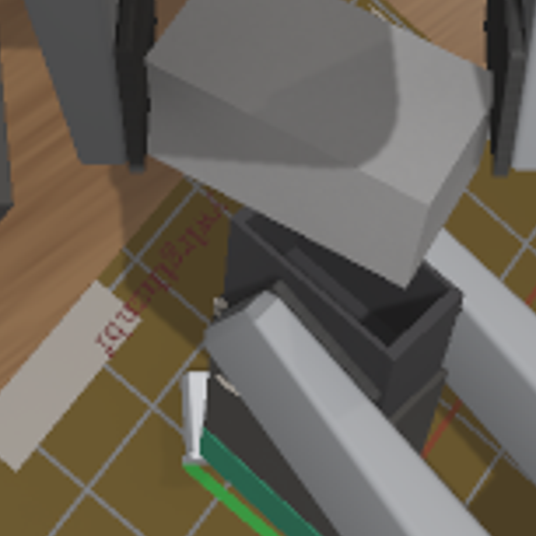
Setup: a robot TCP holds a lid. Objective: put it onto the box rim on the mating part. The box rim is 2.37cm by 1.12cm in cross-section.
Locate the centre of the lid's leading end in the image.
[310, 160]
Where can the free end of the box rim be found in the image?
[346, 255]
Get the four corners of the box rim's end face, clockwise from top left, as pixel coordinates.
[230, 218], [302, 156], [464, 293], [394, 361]
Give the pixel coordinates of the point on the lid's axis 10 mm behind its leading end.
[320, 99]
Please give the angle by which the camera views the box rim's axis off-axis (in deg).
29.9
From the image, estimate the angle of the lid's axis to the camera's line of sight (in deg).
32.6
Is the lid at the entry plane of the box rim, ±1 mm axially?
no
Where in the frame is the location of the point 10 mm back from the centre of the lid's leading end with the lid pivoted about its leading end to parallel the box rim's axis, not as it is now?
[319, 99]
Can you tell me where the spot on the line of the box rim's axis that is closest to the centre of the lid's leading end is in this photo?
[377, 103]
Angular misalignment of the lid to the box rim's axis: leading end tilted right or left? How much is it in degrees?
0.6° left
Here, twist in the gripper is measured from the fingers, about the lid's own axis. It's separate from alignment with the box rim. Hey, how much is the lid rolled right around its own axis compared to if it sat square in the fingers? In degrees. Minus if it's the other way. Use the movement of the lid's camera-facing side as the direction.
-27.9
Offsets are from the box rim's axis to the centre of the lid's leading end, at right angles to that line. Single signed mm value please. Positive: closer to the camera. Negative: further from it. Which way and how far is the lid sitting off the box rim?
8
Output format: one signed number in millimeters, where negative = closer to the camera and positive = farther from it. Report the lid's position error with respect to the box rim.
-8
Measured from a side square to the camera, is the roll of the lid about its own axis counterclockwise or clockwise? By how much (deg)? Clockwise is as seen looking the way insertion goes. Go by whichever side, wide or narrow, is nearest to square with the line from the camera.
20.3° clockwise
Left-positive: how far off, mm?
5 mm
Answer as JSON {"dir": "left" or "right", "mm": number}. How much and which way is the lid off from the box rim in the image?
{"dir": "left", "mm": 5}
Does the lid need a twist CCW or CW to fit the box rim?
It needs a 14.6° twist CW.
